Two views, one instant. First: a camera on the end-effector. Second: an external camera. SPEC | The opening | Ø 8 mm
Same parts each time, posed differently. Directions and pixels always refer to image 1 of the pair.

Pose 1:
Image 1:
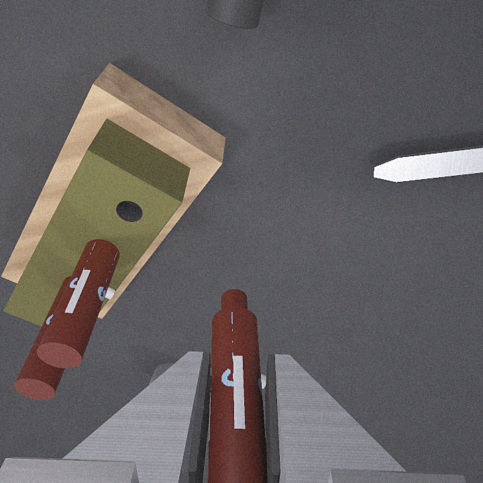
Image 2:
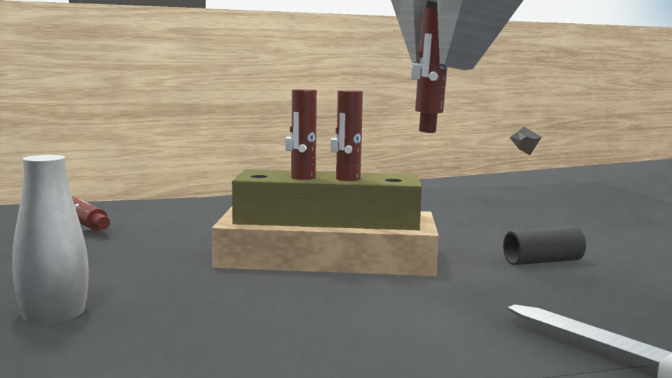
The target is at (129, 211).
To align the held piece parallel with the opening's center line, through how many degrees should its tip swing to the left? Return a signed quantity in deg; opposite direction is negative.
-4

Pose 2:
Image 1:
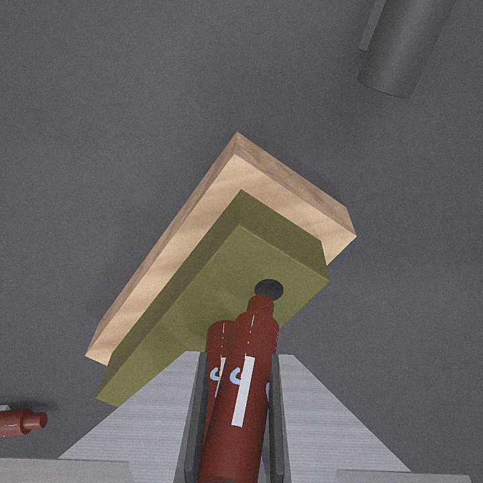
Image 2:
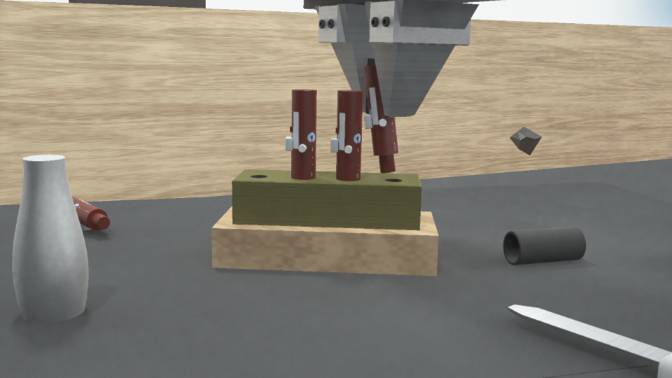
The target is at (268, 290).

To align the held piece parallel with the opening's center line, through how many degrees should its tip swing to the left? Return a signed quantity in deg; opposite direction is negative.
9

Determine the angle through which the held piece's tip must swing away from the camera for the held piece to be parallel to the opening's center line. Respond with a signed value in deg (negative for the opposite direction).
3

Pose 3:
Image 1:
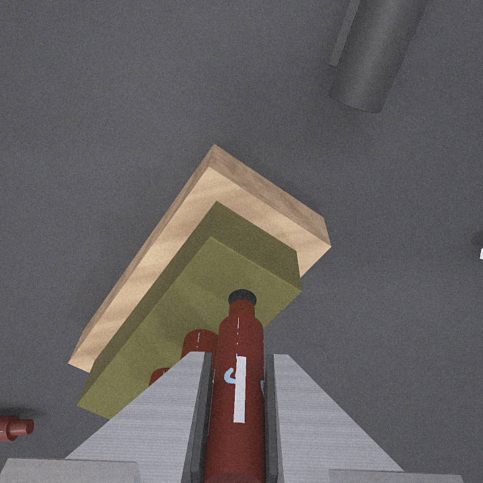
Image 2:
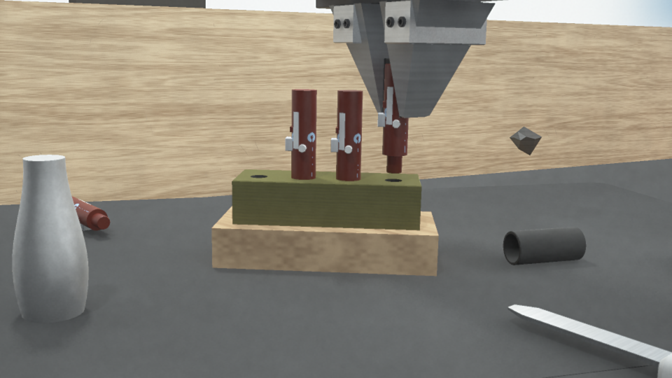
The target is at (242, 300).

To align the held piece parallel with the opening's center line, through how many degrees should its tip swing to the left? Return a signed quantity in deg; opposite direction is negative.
0

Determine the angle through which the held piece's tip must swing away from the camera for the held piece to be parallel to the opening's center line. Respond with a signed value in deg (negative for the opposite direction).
0

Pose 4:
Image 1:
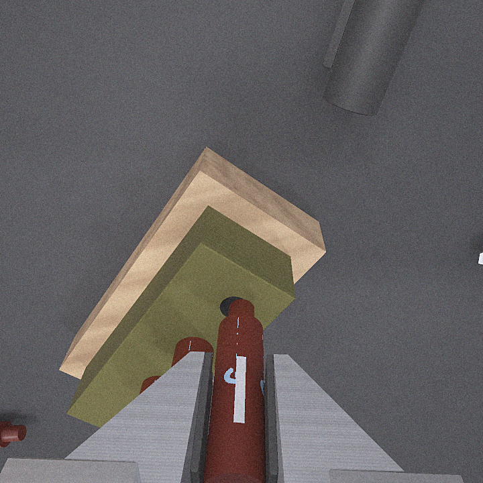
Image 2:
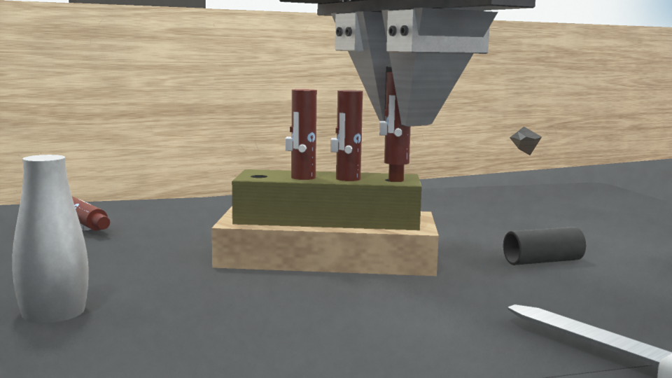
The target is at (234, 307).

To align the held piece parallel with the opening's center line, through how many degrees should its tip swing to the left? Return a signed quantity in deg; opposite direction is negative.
0

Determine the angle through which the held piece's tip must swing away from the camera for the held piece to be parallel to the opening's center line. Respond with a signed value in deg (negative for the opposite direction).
0

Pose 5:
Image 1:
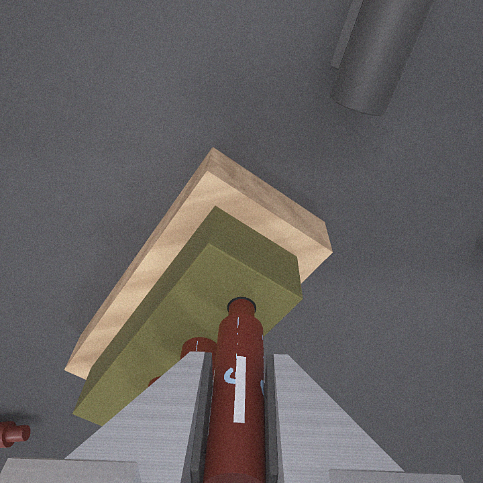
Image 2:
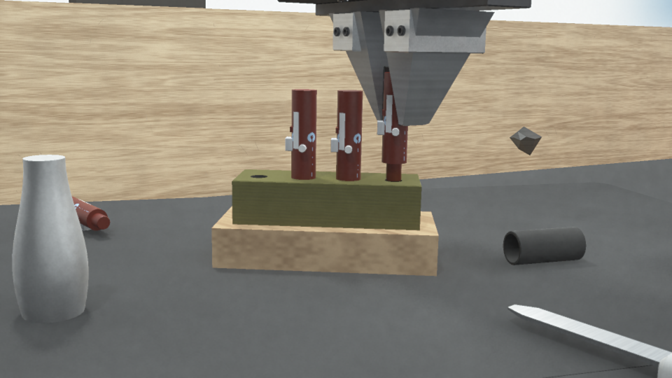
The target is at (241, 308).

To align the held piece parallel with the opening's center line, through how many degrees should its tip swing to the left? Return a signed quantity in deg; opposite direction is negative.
0

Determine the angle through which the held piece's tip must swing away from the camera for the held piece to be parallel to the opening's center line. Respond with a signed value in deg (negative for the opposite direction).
0

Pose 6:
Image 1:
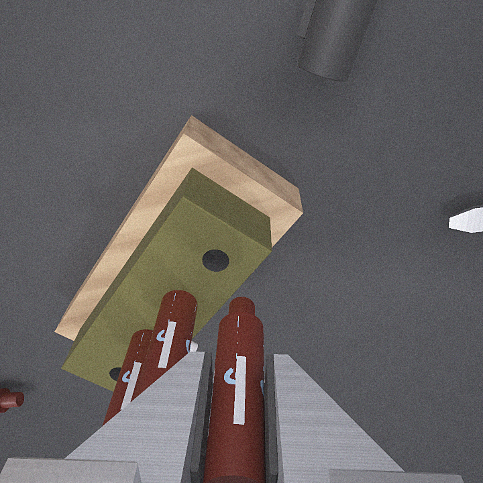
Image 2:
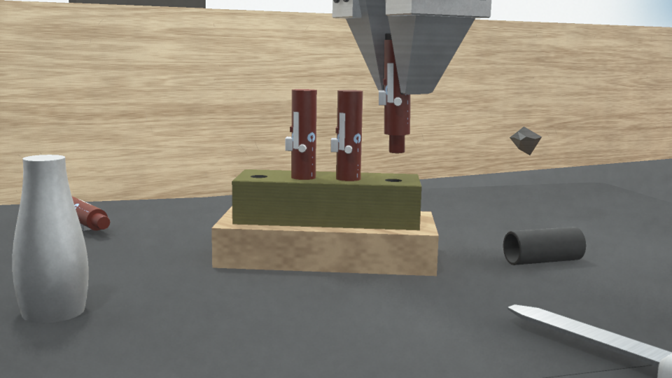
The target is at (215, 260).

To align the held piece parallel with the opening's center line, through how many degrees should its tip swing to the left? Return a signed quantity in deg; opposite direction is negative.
0

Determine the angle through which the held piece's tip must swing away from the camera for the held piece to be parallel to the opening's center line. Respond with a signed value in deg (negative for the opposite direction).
2
